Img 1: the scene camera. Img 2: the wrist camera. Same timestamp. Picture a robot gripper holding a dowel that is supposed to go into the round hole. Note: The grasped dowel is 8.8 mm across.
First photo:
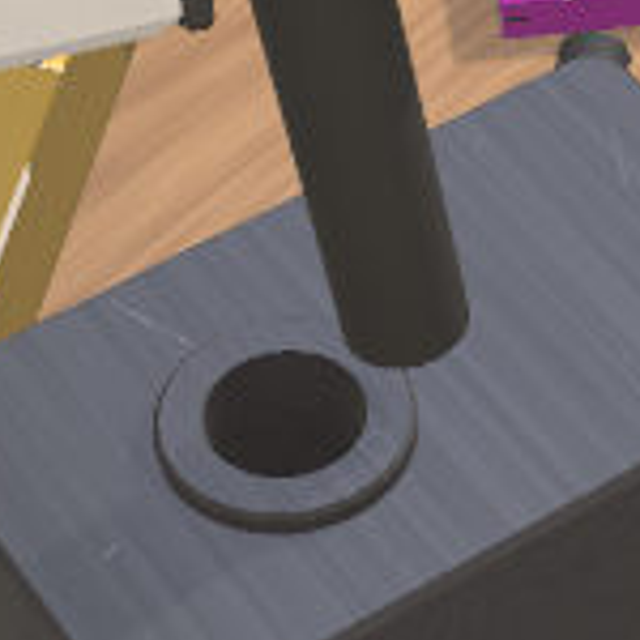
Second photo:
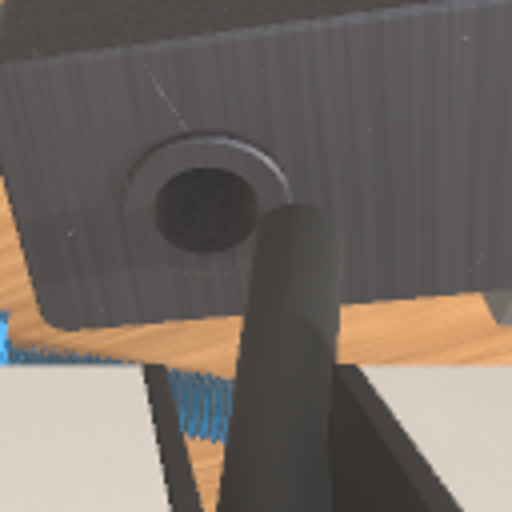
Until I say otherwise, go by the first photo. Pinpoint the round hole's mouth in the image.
(285, 413)
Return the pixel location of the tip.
(407, 324)
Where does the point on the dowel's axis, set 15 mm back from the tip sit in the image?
(367, 170)
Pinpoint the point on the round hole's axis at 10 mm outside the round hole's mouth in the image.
(275, 313)
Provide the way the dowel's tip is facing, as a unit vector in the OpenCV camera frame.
[0.14, 0.72, 0.68]
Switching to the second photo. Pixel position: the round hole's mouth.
(205, 211)
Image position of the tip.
(298, 236)
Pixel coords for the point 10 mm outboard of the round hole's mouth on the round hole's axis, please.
(206, 271)
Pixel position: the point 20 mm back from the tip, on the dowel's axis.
(287, 362)
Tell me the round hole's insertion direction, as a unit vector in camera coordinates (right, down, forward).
[0.09, -0.65, 0.76]
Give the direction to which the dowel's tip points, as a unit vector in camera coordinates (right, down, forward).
[0.20, -0.60, 0.77]
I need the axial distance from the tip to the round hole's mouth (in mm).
4.2
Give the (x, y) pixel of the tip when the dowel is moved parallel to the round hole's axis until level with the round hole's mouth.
(295, 212)
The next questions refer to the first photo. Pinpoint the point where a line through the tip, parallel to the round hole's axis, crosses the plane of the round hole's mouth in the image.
(409, 365)
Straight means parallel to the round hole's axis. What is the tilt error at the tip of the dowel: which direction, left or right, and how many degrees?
Right, 7°
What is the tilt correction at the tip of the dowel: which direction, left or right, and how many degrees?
Left, 7°
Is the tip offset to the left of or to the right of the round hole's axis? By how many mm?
8.6 mm right
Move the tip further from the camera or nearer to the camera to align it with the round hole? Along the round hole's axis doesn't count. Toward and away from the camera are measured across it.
nearer
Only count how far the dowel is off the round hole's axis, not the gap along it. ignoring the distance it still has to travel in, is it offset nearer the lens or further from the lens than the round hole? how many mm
further from the lens, 3.2 mm
